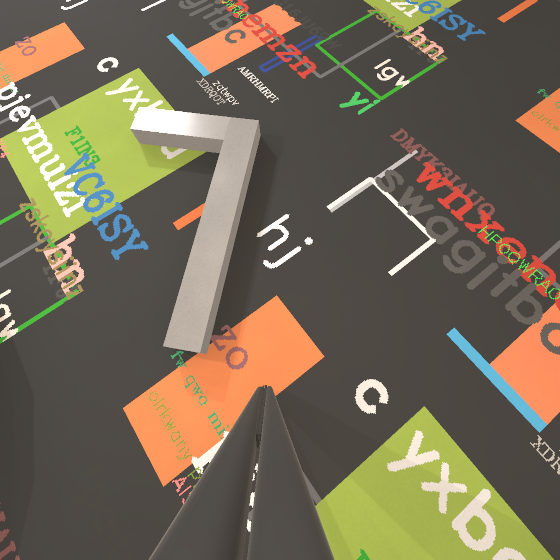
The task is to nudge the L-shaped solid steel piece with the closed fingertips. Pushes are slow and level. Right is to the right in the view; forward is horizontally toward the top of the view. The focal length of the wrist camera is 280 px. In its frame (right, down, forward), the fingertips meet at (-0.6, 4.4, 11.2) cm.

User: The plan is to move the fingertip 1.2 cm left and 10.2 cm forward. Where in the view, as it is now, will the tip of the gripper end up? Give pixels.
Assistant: (245, 178)

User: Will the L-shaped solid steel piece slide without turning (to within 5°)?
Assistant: Yes.

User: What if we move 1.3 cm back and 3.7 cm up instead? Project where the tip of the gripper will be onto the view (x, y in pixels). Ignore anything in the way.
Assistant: (253, 452)
